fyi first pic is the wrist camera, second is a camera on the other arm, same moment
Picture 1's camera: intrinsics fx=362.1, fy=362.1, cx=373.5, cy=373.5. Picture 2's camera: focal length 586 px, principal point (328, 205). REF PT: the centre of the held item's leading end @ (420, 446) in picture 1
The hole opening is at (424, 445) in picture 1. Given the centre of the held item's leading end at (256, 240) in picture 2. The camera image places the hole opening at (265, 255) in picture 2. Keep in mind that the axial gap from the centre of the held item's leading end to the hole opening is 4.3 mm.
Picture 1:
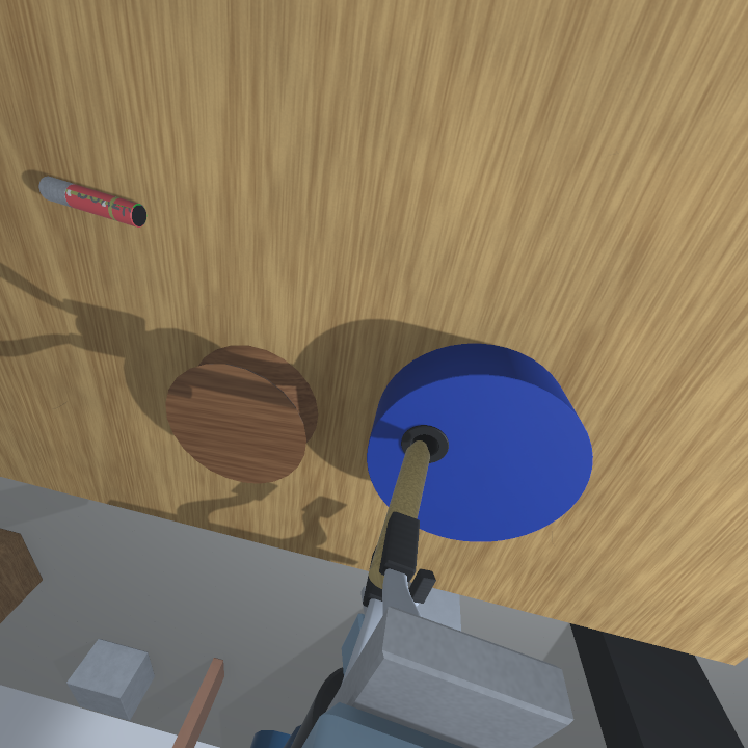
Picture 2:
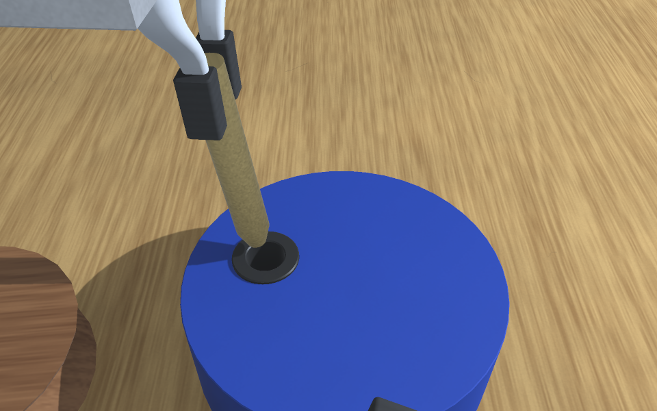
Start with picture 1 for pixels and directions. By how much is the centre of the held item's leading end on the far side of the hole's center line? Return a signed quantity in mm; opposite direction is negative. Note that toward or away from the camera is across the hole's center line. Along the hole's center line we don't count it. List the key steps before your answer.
Picture 1: tip at (420, 446), hole at (424, 445)
Picture 2: tip at (256, 240), hole at (265, 255)
Let g be the gap along the axis, d the offset away from picture 1's camera, and s the offset to the right in picture 1
s ≈ -2.1 mm
In picture 1 it looks 0.3 mm out along the axis: 0.63 g + 0.77 d + 0.01 s = 0.3
In picture 2 it looks 5.1 mm out along the axis: 0.65 g - 0.76 d + 0.03 s = 5.1
Solving: g = 4.3 mm, d = -3.1 mm
Final answer: -3.1

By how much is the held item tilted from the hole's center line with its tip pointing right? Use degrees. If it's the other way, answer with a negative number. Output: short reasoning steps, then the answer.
Tip at (420, 446)
30 mm back along its center line: (408, 493)
If it were straight, that would be at (417, 496)
The difference has a component of 9.2 px left
At about 2.62 px/mm, that's 9.2 / 2.62 = 3.5 mm
Its tail end leans asin(3.5 / 30) = 7° that way, so its tip points right
Final answer: 7
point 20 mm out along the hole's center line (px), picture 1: (423, 476)
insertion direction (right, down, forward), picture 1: [0.15, -0.47, 0.87]
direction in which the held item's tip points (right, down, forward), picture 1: [0.27, -0.43, 0.86]
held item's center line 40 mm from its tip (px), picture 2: (227, 145)
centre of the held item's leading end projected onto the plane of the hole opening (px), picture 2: (258, 249)
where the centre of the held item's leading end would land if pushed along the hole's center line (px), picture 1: (420, 440)
